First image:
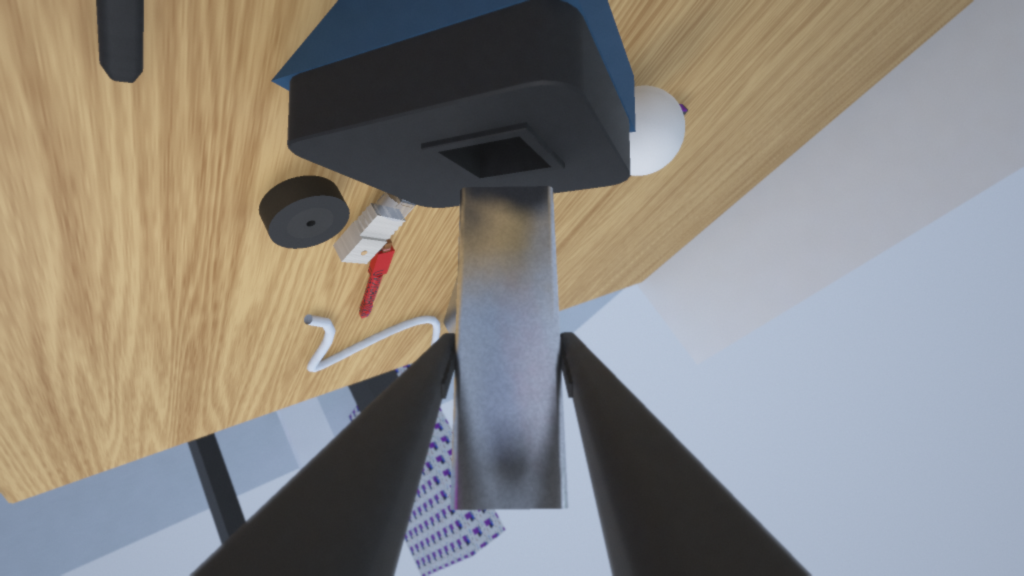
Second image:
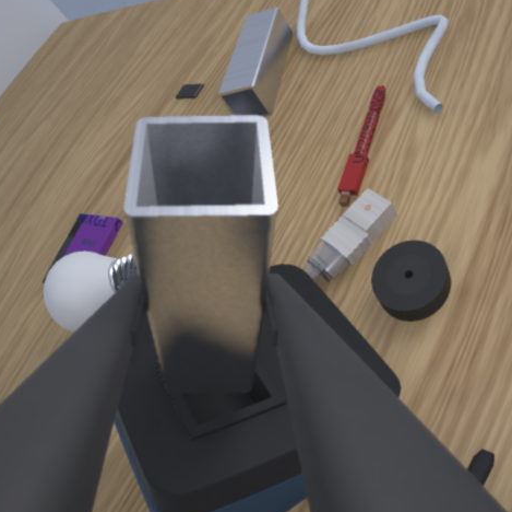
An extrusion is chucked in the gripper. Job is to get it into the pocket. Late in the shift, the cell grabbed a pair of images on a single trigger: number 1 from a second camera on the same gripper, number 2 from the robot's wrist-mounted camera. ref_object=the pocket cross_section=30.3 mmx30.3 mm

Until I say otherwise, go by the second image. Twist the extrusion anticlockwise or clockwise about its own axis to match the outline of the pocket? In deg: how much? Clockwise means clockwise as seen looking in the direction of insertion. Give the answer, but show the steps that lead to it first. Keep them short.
Across its leading end, its midline runs from [166, 353] to [251, 353]
Matched to the pocket, that would run from [169, 369] to [246, 338]
So it's rolled about 24° clockwise
Answer: anticlockwise, 24 degrees

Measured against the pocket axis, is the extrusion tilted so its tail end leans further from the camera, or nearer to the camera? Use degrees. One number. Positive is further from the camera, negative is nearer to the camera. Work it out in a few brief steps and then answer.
Leading end at [208, 353]
50 mm back along its center line: [205, 275]
If it were straight, that would be at [207, 241]
The difference has a component of 29.1 px nearer to the camera
At about 2.25 px/mm, that's 29.1 / 2.25 = 12.9 mm
Its tail end leans asin(12.9 / 50) = 15° that way, so its leading end points further from the camera
Answer: -15

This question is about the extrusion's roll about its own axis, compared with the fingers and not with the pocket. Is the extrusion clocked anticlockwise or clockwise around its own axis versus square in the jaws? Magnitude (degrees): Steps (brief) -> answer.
Across its leading end, its midline runs from [166, 353] to [251, 353]
Square in the fingers, that would run from [166, 353] to [251, 353]
So it's rolled about 0°
Answer: 0 degrees

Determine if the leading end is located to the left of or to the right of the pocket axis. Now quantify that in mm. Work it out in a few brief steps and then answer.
Leading end at [208, 353], pocket at [218, 381]
Gap along the axis ≈ 18.8 mm
Pushed straight in, it lands at [209, 385]
Its miss has a component of 9.4 px to the left
Scale that way ≈ 2.63 px/mm
Offset = 9.4 / 2.63 = 3.6 mm
Answer: left, 3.6 mm

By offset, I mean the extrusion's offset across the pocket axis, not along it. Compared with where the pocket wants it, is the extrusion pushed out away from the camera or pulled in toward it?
Pulled in

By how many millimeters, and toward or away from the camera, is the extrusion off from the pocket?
1.8 mm toward the camera.

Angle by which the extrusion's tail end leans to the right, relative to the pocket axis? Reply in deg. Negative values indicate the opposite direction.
0
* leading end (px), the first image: [507, 210]
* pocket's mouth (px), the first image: [497, 159]
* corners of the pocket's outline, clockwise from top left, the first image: [437, 152], [519, 136], [551, 167], [479, 178]
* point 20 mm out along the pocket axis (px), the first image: [497, 215]
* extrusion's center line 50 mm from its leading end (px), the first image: [508, 351]
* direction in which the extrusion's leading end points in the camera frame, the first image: [-0.01, -0.94, 0.35]
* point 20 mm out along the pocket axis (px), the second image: [218, 347]
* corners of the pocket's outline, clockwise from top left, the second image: [167, 366], [236, 342], [272, 396], [197, 425]
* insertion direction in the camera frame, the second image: [0.01, 0.81, 0.58]
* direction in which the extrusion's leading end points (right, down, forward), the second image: [0.02, 0.64, 0.77]
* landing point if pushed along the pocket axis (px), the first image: [507, 157]
